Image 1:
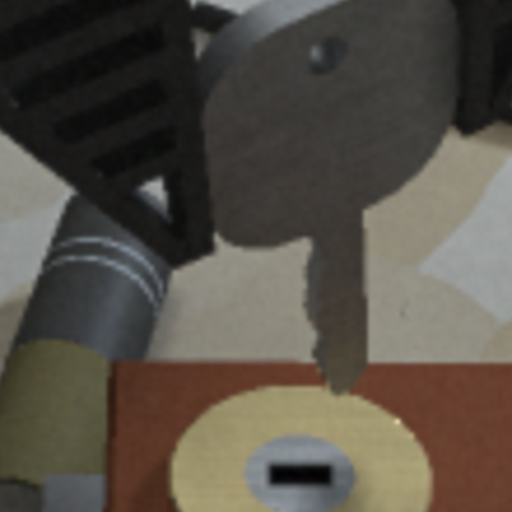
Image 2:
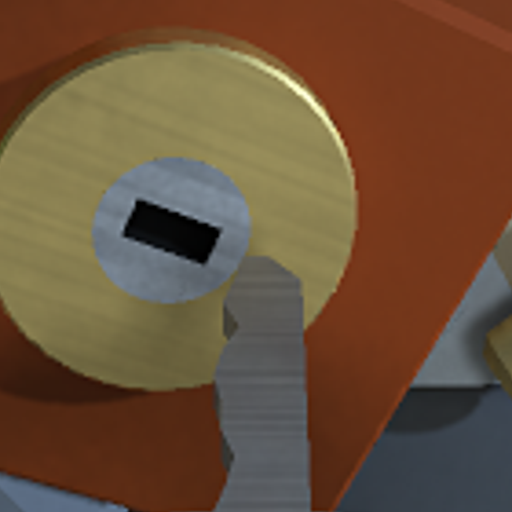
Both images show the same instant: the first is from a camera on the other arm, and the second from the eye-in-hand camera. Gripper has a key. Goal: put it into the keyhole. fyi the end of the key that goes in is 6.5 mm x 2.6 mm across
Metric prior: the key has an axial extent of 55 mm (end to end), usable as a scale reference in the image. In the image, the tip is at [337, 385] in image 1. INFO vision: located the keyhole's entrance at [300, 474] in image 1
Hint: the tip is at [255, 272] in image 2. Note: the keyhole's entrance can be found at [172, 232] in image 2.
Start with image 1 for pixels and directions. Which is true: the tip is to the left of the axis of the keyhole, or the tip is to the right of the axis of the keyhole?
Right
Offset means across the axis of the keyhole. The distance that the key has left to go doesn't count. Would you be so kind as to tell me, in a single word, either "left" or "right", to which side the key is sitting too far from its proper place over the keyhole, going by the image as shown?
right
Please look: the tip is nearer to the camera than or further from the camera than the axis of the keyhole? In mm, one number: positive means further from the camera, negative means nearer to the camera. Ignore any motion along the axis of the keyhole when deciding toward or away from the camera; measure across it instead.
4.0
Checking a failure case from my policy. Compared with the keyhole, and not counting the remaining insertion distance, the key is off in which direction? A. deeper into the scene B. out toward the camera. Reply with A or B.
A
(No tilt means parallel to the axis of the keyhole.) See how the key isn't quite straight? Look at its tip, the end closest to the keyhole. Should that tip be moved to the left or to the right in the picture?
Left
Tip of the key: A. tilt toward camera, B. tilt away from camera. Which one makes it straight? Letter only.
A
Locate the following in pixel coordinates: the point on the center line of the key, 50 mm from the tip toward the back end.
[317, 35]
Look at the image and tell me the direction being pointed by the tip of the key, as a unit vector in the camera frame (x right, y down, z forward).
[0.08, 0.49, 0.87]
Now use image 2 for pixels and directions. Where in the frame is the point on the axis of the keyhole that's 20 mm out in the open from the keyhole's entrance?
[207, 366]
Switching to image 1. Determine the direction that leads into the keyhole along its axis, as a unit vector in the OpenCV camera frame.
[-0.02, 0.62, 0.78]
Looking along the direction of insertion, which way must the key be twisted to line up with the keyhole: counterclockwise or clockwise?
clockwise
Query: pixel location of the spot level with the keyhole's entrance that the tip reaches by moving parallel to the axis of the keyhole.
[331, 451]
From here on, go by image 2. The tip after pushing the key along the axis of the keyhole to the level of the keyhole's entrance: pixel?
[234, 208]
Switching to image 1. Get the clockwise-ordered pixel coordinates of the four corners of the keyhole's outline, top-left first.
[267, 463], [331, 464], [333, 486], [268, 485]
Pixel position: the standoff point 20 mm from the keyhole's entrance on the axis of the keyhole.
[309, 342]
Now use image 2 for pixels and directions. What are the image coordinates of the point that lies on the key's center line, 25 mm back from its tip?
[255, 502]
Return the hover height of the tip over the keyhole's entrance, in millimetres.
10.4 mm
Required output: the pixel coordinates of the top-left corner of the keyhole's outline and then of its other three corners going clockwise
[137, 197], [222, 229], [204, 265], [120, 235]
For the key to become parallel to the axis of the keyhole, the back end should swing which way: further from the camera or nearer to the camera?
Nearer
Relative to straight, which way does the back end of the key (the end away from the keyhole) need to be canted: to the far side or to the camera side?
Camera side
